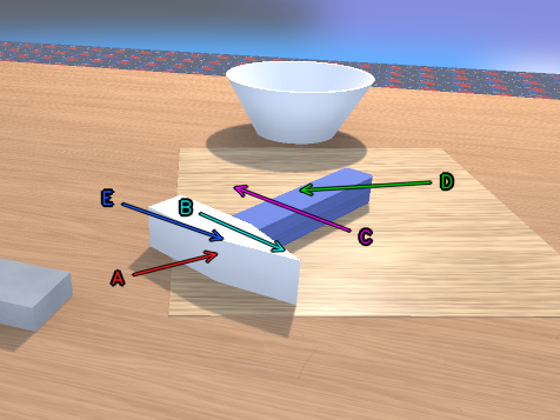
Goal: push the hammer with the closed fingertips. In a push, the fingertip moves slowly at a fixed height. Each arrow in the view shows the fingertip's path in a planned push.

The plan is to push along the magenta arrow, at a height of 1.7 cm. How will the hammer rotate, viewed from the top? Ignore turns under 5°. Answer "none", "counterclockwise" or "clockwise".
counterclockwise
